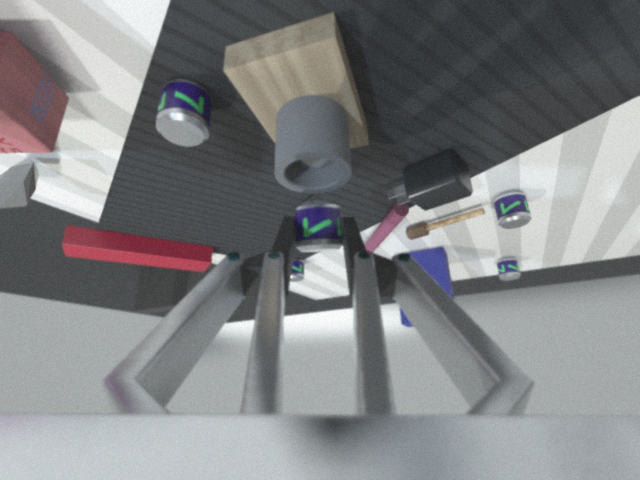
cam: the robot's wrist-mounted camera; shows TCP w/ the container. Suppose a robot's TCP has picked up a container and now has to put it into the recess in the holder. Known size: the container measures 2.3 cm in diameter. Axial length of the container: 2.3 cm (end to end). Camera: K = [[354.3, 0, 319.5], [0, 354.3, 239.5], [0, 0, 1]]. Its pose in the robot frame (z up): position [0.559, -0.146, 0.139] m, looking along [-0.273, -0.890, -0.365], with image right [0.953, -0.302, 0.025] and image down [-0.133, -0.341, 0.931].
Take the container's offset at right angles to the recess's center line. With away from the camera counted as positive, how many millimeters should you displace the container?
-19 mm
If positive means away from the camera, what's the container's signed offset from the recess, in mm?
+19 mm
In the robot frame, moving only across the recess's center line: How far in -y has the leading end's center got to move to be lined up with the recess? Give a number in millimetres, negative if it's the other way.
-19
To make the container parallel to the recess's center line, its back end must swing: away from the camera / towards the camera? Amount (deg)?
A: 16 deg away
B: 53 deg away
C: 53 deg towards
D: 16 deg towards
D
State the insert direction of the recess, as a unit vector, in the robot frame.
[0.00, 0.00, -1.00]
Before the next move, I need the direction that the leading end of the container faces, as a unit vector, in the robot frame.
[0.06, 0.27, -0.96]
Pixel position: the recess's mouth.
[313, 174]
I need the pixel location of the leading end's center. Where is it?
[317, 204]
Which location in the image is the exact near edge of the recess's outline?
[312, 158]
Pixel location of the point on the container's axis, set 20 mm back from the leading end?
[319, 244]
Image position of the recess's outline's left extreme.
[285, 175]
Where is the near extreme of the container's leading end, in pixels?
[317, 200]
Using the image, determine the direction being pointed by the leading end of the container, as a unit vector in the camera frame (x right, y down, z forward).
[-0.05, -0.99, 0.09]
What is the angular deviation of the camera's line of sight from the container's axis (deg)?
79 deg
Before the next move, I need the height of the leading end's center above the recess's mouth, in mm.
5 mm
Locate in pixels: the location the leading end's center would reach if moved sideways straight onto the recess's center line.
[313, 185]
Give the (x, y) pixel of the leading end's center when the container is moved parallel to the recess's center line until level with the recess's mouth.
[317, 194]
